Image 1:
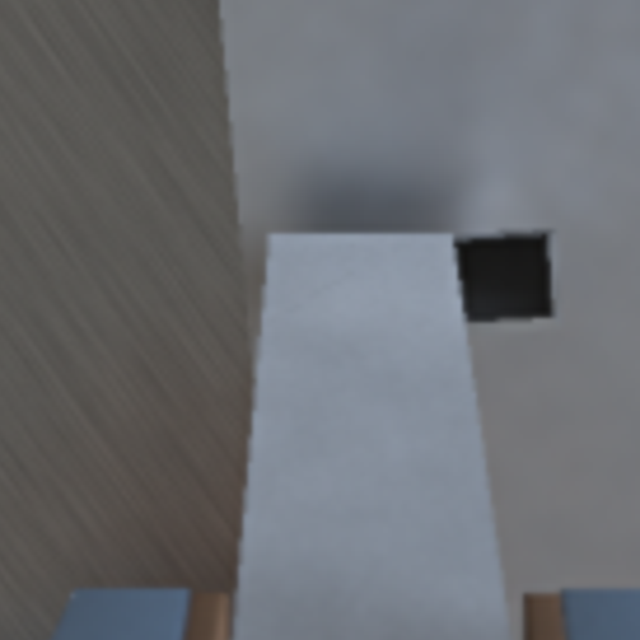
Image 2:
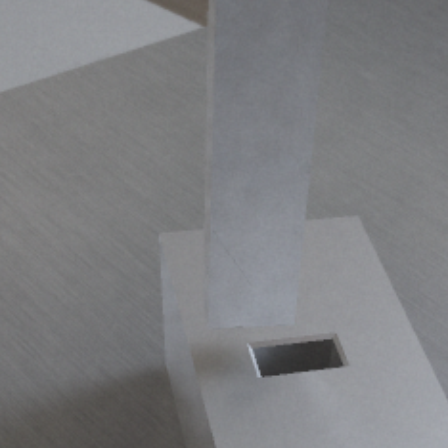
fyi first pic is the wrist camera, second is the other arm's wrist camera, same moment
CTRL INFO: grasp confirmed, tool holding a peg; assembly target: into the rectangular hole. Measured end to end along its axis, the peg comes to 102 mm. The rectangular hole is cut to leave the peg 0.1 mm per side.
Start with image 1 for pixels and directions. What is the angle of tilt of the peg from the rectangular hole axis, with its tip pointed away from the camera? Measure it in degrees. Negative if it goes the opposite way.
2
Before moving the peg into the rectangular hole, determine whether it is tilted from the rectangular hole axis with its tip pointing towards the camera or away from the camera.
Away
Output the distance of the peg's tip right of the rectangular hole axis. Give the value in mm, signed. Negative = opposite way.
-11.1
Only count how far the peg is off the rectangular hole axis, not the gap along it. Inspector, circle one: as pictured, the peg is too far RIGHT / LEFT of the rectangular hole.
Left
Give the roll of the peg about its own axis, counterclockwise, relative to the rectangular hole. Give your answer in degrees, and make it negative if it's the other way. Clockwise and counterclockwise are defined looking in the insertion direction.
-4
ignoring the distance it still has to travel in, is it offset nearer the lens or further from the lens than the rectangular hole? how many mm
nearer the lens, 4.8 mm
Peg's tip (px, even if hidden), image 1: [361, 274]
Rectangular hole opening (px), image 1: [463, 285]
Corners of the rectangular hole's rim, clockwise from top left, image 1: [371, 248], [549, 237], [553, 321], [378, 332]
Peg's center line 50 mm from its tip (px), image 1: [366, 481]
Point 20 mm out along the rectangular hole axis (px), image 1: [467, 360]
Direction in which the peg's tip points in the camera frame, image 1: [-0.03, -0.21, 0.98]
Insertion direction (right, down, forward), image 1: [0.00, -0.24, 0.97]
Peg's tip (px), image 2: [248, 315]
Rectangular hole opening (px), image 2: [298, 354]
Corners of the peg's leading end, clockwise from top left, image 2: [206, 305], [284, 302], [290, 325], [210, 328]
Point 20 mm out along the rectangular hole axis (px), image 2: [303, 286]
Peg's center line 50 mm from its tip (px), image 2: [260, 106]
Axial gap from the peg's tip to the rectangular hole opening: 8.6 mm
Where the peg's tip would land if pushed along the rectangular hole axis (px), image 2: [247, 344]
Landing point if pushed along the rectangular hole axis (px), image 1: [362, 244]
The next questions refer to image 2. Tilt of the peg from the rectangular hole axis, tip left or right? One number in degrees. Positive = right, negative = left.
-1
